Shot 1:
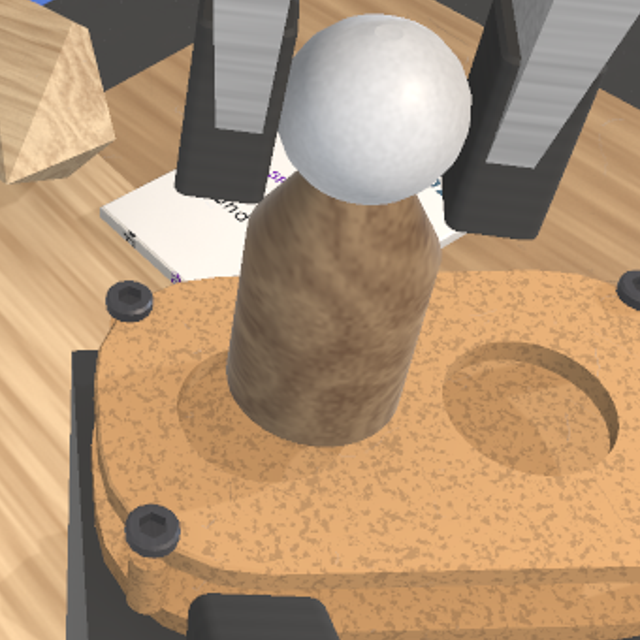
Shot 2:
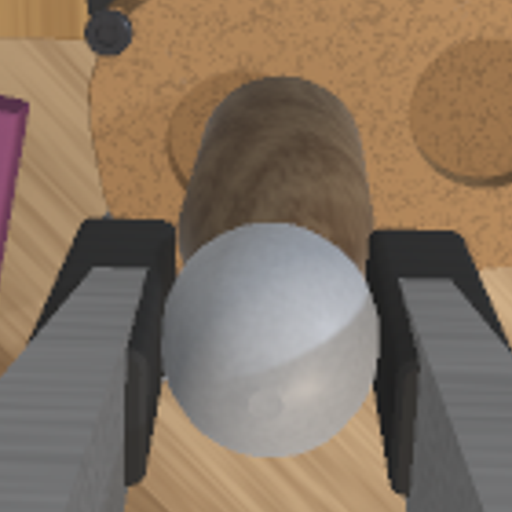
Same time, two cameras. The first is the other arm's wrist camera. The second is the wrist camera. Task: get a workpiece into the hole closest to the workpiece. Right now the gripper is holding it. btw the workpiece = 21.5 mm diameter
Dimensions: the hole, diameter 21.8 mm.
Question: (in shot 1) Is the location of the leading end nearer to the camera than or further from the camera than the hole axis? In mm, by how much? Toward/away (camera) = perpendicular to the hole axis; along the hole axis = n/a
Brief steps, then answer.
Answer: Shot 1: leading end at [312, 379], hole at [262, 411]
Shot 2: leading end at [281, 151], hole at [243, 145]
Let g be the gap along the axis, d the offset away from shot 1's camera, and s the offset to the right in shot 1
s ≈ 5.2 mm
In shot 1 it looks 5.1 mm out along the axis: 0.63 g + 0.78 d - 0.02 s = 5.1
In shot 2 it looks -0.1 mm out along the axis: 0.37 g - 0.93 d = -0.1
Solving: g = 5.4 mm, d = 2.3 mm
=> Further, 2.3 mm
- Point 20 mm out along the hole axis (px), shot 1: [282, 304]
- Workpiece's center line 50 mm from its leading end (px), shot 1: [384, 53]
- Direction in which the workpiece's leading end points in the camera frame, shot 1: [0.00, 0.71, 0.70]
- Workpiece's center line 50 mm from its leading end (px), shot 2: [266, 385]
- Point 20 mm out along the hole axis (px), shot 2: [232, 207]
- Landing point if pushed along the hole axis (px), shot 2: [282, 136]
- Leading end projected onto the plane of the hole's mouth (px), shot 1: [306, 407]
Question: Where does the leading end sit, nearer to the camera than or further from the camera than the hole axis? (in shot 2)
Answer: Nearer
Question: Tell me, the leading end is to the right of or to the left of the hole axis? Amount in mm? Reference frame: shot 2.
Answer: Right, 5.3 mm
